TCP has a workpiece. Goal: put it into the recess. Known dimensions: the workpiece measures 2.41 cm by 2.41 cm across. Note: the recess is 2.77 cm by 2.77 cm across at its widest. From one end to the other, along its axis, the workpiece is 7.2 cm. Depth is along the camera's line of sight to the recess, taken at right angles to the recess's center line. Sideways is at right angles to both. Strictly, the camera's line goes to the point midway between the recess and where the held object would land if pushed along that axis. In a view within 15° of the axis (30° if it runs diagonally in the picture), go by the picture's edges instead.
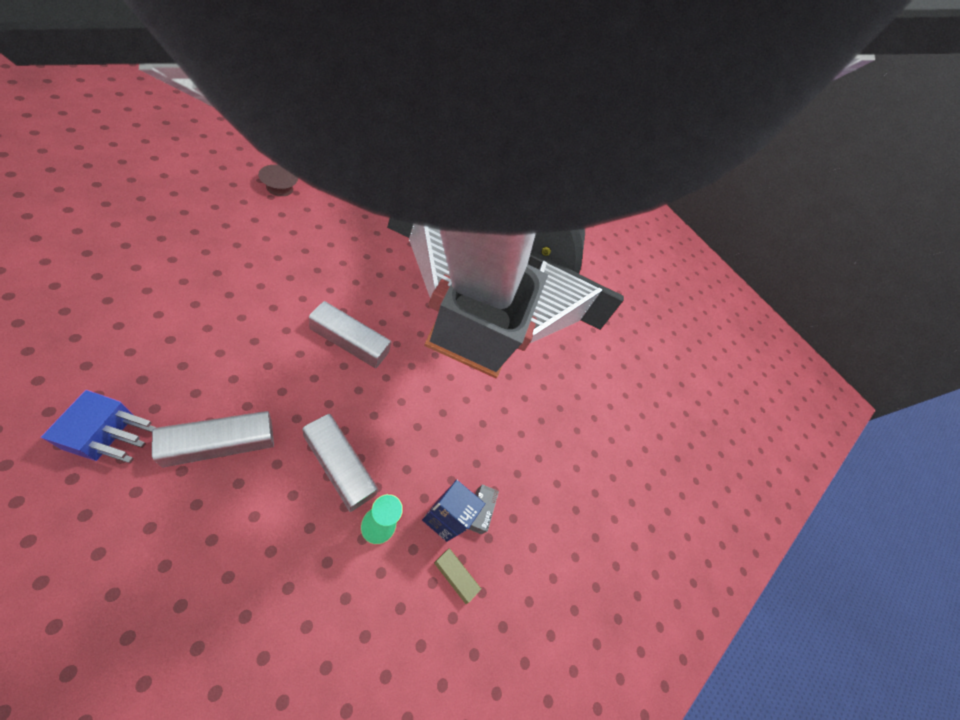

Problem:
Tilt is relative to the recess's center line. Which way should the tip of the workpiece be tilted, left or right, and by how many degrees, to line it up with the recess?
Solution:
Left, 8 degrees
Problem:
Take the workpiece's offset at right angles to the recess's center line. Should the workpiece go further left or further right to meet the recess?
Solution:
right
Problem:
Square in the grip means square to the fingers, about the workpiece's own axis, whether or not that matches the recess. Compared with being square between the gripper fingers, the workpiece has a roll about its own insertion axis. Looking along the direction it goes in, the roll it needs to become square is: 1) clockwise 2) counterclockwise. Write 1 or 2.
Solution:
2
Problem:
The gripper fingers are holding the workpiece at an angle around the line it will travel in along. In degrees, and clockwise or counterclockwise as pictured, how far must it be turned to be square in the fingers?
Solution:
23 degrees, counterclockwise
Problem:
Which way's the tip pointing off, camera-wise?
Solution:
Away from the camera.
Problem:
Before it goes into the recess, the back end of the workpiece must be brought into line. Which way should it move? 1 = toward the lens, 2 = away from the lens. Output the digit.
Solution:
2
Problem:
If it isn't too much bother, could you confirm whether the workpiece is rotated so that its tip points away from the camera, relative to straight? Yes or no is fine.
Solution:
Yes
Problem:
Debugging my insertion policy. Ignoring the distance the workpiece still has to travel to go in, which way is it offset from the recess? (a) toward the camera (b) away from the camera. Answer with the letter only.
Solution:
b
